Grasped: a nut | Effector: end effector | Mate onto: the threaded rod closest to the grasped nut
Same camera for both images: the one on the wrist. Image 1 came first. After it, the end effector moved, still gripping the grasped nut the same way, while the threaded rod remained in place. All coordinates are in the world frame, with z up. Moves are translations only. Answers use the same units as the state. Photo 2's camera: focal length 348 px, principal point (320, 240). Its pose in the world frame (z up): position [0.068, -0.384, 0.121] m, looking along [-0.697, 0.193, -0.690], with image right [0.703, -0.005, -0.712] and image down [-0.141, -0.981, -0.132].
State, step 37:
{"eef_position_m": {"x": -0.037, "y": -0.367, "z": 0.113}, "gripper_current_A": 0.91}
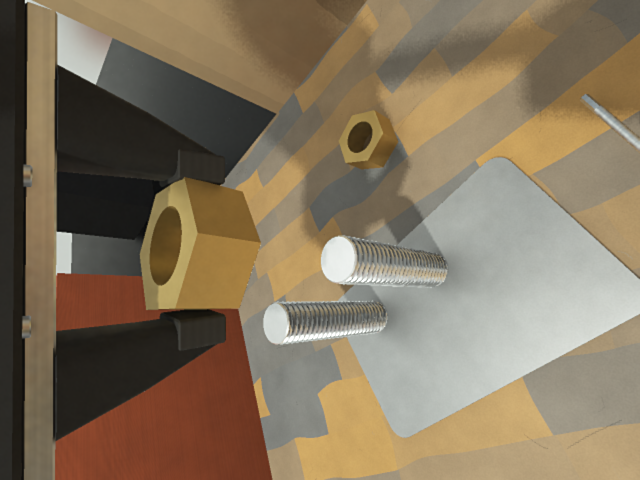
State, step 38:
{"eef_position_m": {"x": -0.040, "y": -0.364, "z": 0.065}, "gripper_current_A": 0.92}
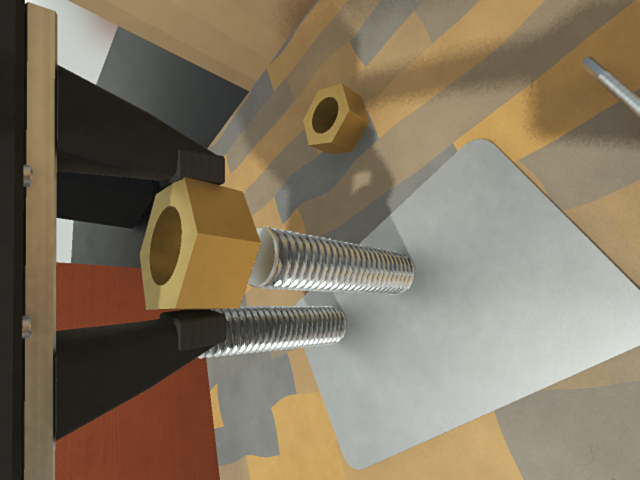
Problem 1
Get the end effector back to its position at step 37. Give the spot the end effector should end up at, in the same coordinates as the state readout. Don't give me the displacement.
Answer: {"x": -0.037, "y": -0.367, "z": 0.113}
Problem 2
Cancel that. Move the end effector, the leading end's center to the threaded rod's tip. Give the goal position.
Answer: {"x": -0.040, "y": -0.364, "z": 0.051}
